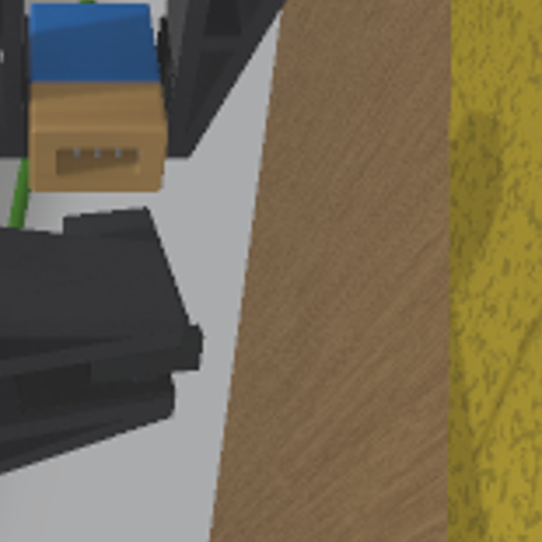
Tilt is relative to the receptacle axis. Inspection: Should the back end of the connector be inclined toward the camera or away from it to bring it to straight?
The back end should be inclined 4° away from the camera.
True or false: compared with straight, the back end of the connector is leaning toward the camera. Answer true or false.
true
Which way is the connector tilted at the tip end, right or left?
Left
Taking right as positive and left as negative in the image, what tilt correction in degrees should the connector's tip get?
9°
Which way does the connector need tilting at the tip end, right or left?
Right
